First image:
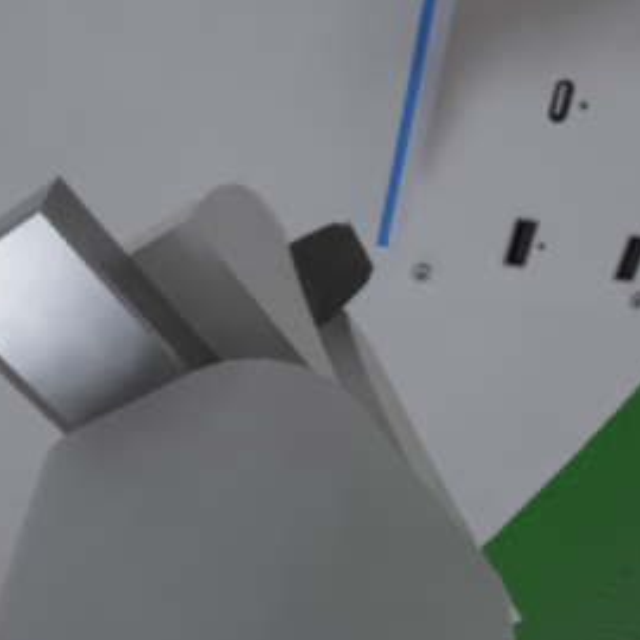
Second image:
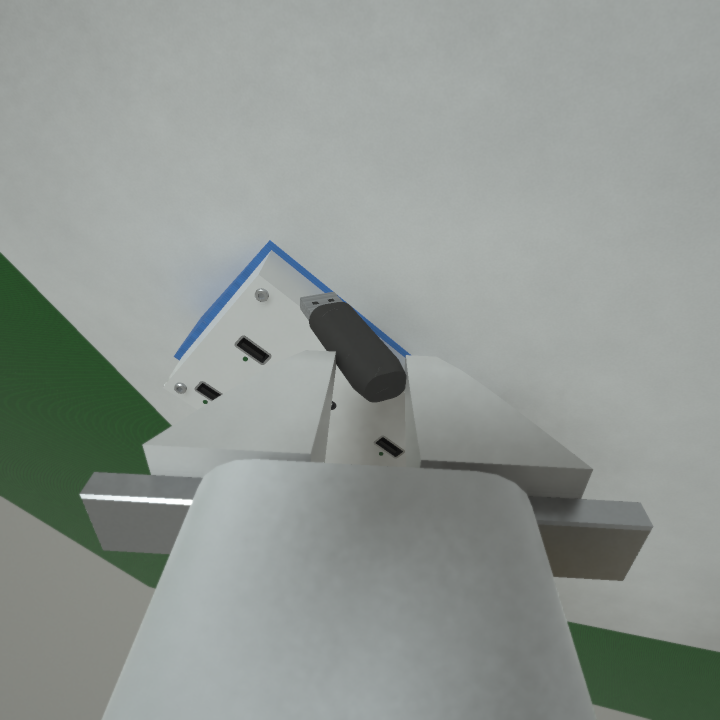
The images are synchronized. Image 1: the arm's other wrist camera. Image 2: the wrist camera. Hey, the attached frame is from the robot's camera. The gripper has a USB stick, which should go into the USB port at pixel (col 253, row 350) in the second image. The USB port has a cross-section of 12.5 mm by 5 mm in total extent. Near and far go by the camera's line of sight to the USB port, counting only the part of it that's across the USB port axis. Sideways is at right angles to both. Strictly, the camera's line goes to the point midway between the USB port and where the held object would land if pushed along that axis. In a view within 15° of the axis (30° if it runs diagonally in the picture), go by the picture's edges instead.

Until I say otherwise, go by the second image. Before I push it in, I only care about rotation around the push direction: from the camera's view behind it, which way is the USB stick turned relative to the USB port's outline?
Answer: Counterclockwise

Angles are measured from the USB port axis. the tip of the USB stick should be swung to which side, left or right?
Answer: right

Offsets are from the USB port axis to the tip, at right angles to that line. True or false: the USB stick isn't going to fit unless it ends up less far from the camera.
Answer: False

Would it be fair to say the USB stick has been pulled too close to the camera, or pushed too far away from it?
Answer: pulled

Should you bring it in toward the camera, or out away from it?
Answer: Out away from it

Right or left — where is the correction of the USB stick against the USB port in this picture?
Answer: Left

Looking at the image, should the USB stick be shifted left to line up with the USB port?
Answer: Yes

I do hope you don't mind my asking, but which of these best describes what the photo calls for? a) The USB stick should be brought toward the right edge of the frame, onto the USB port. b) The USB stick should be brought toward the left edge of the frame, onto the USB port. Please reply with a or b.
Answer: b
